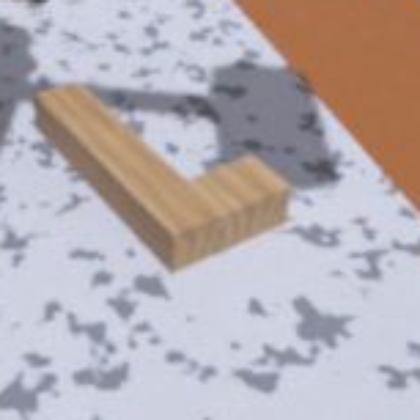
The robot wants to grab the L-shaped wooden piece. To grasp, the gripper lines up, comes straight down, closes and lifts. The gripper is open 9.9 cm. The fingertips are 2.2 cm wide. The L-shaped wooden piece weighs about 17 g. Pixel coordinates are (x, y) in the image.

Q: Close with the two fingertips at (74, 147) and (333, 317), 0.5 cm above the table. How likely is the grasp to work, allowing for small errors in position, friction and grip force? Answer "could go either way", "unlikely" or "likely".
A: unlikely
